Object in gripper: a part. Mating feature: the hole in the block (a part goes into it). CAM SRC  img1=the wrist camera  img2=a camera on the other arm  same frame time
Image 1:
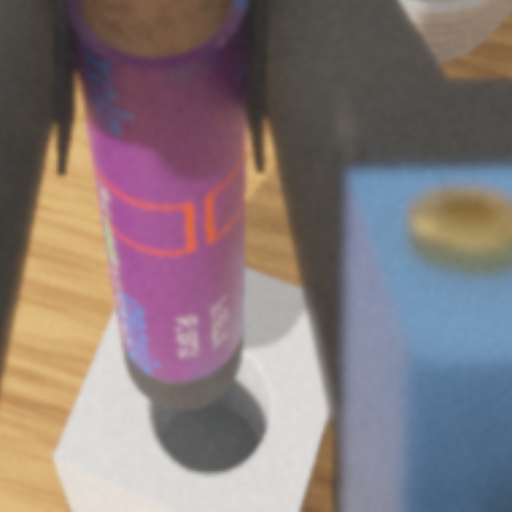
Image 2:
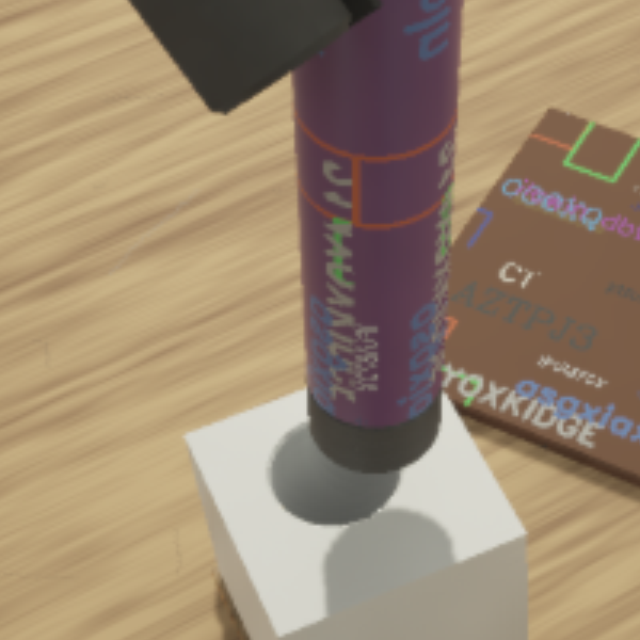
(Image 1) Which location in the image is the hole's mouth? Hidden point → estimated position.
(210, 405)
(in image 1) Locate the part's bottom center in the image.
(183, 349)
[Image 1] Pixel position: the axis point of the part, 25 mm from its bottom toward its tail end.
(178, 281)
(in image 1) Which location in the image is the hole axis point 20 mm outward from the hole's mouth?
(212, 369)
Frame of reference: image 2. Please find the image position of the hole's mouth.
(335, 469)
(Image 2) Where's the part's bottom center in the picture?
(374, 422)
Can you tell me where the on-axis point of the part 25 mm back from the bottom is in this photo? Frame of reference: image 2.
(375, 316)
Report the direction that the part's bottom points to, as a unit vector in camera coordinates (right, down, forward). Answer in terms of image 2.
[-0.09, 0.58, 0.81]
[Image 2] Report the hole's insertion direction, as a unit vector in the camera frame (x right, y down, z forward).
[-0.01, 0.61, 0.79]
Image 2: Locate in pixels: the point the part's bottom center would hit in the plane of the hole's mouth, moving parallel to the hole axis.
(380, 470)
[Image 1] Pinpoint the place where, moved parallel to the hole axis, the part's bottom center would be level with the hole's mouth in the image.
(184, 371)
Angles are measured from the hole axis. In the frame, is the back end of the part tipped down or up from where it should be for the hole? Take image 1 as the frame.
up
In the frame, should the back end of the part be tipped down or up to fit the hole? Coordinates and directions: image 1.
down
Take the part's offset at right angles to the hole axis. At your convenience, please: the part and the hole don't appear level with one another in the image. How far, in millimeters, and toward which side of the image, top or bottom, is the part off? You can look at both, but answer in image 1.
Toward the top, 5.1 mm
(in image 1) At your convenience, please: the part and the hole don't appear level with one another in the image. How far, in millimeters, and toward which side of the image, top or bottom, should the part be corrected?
Toward the bottom, 5.1 mm
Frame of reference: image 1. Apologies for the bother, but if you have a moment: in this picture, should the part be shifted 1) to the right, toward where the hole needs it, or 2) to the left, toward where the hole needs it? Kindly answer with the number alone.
1
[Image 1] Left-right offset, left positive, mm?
4.4 mm
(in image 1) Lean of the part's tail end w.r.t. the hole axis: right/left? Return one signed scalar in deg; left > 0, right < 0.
1
